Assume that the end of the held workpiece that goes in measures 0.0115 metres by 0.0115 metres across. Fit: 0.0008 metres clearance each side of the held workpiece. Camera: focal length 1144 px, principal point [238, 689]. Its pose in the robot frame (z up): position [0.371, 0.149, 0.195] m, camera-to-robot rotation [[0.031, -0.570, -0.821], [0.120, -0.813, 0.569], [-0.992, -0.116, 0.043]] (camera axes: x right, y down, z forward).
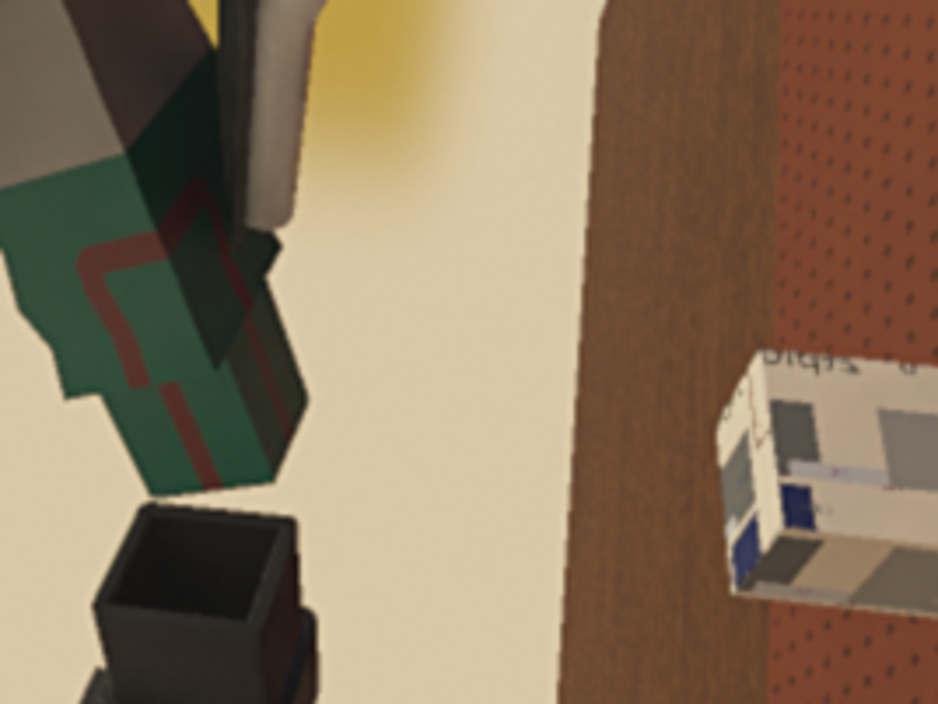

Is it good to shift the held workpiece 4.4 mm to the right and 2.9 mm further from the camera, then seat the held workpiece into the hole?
Not yet. That move goes the wrong way. Swing the held workpiece's tail end 15 degrees to the right and 6 degrees nearer to the camera, pivoting on its tip. Shift the held workpiece 4.4 mm to the left and 2.9 mm further from the camera. Then push it straight in.

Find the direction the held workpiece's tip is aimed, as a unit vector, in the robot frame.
[-0.91, -0.16, -0.39]

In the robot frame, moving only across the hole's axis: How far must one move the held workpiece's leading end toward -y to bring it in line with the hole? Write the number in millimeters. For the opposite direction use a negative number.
-1.9

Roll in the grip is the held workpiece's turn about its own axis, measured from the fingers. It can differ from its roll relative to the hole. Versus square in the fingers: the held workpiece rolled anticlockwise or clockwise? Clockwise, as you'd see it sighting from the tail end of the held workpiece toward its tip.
clockwise

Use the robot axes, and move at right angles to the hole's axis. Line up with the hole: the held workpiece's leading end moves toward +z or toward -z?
+z

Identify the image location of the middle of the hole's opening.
[197, 562]

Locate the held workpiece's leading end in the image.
[232, 452]

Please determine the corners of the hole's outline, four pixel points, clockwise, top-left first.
[152, 512], [279, 525], [246, 618], [110, 601]

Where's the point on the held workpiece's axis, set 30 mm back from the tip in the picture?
[79, 88]

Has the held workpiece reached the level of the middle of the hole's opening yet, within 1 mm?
no

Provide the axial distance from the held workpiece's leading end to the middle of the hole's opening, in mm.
14.1 mm

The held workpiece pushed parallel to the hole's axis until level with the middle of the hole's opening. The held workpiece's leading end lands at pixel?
[245, 577]
